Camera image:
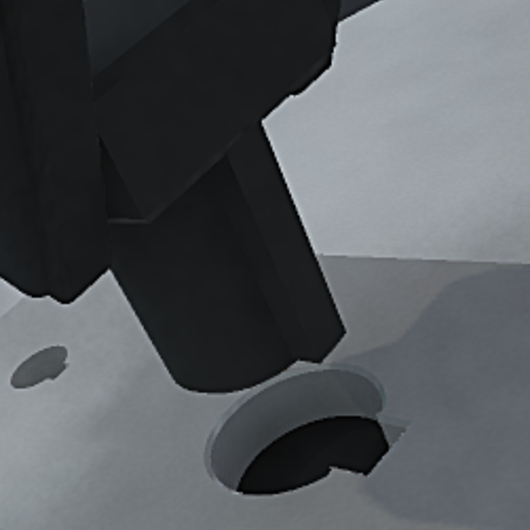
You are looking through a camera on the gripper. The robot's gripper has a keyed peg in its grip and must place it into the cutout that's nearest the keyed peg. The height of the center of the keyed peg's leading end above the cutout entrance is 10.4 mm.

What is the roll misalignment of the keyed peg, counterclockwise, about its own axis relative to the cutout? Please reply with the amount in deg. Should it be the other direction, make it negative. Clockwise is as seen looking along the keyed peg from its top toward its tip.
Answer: 0
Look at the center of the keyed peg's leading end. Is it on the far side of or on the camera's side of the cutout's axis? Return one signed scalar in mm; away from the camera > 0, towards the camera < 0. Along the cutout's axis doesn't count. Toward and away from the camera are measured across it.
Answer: 1
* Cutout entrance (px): [291, 425]
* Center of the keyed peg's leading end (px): [251, 345]
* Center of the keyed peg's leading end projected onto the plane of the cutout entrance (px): [288, 420]
